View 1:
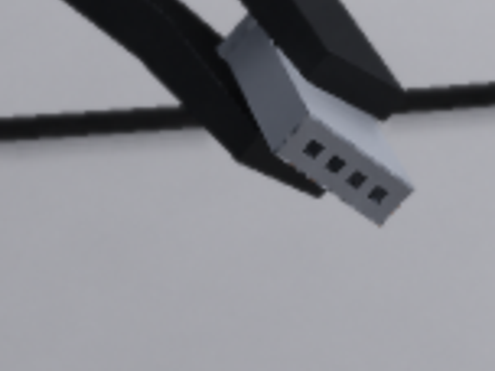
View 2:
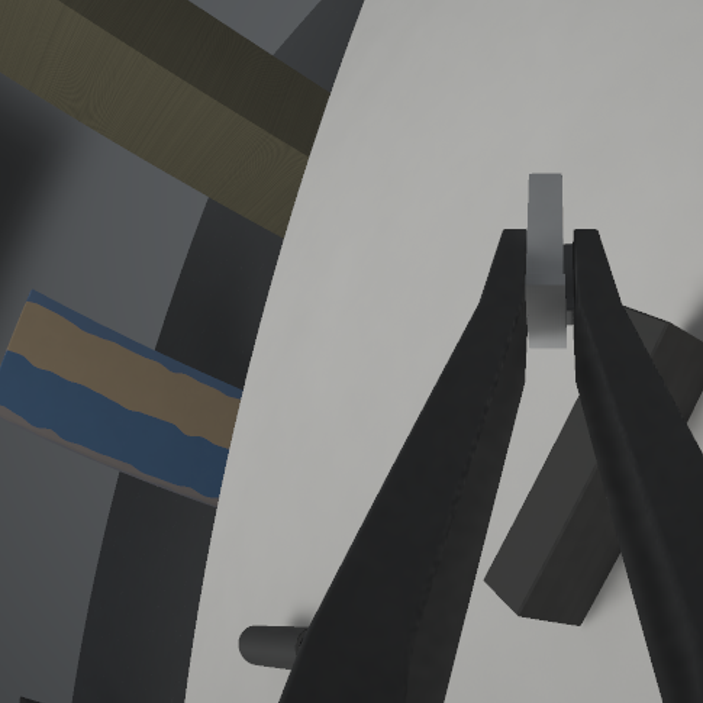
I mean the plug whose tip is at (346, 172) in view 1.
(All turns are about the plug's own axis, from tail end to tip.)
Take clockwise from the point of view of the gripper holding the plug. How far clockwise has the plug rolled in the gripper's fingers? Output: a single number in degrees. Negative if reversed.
-2
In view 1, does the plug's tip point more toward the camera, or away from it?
toward
